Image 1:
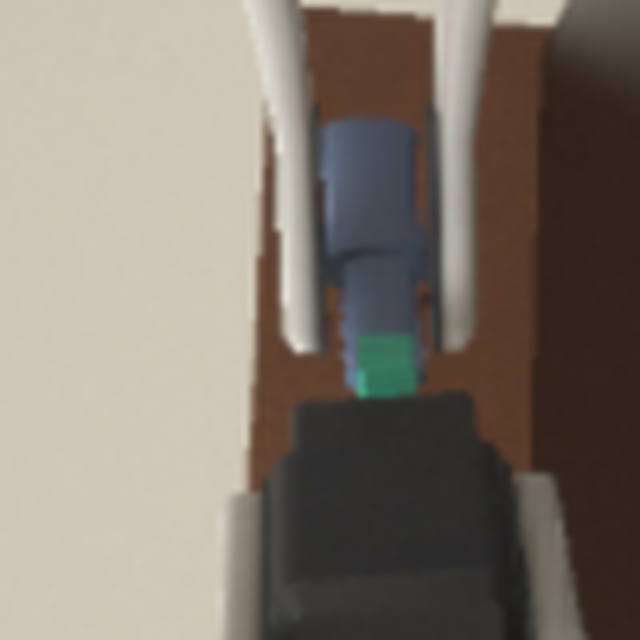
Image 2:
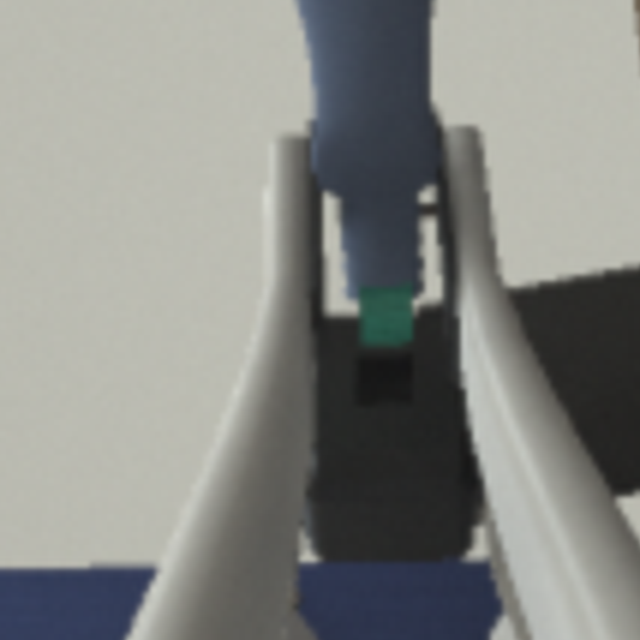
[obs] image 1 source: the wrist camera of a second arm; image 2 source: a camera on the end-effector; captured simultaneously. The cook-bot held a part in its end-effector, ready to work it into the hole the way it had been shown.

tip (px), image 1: [389, 416]
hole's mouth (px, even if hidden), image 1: [387, 470]
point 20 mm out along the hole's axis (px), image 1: [377, 327]
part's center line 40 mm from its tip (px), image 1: [370, 179]
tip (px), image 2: [387, 322]
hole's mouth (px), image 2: [384, 379]
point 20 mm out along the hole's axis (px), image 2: [377, 266]
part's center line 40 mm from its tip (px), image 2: [368, 33]
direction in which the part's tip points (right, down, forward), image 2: [0.02, 0.56, 0.83]
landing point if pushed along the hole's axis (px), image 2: [389, 368]
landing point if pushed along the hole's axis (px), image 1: [394, 481]
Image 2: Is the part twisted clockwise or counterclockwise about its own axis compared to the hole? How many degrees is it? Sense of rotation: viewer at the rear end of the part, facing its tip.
Unclear from this view: somewhere between 10 deg clockwise and 22 deg counterclockwise. I'd look again from closer, or from another side.
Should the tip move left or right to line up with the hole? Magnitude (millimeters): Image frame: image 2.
left, 0.5 mm
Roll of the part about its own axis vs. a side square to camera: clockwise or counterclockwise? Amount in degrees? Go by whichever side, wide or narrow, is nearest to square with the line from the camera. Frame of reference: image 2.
Can't tell exactly from this view: probably between 11 deg clockwise and 21 deg counterclockwise. A closer look or another angle would help.
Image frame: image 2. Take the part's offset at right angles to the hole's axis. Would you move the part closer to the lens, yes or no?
Yes
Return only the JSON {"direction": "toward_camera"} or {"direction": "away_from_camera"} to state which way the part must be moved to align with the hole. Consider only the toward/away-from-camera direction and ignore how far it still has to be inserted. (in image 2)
{"direction": "toward_camera"}
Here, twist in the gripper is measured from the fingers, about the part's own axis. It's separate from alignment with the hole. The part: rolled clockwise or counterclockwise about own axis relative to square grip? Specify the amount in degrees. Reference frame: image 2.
Can't tell exactly from this view: somewhere between 16 deg clockwise and 16 deg counterclockwise. A closer look or another angle would help.
